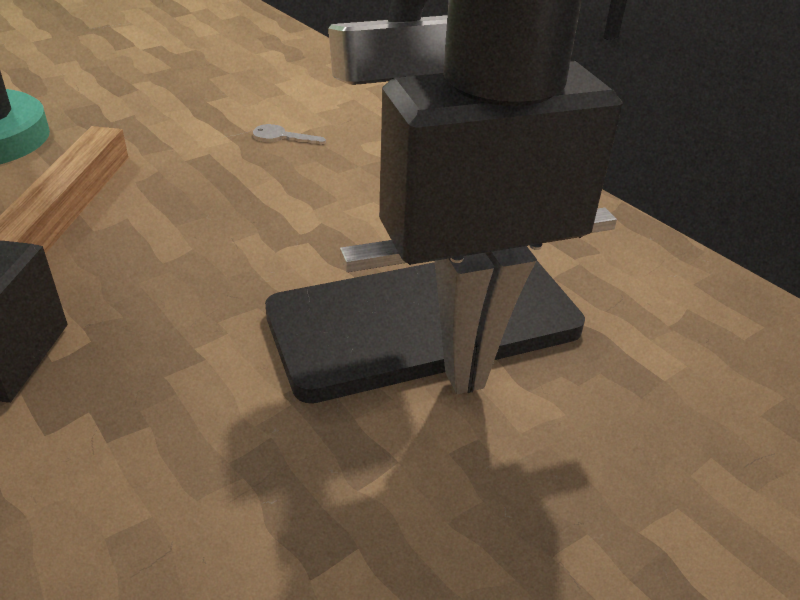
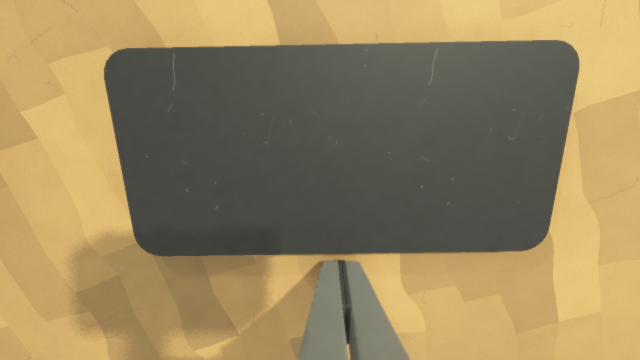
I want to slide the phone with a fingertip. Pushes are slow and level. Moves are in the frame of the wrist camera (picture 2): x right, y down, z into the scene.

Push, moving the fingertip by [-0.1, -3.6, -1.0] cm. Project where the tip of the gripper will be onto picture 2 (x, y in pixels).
[340, 189]

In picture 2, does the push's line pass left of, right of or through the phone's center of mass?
Through it

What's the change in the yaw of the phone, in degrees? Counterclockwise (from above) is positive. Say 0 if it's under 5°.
0

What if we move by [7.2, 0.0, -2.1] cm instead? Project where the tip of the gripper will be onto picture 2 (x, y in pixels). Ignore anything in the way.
[552, 293]
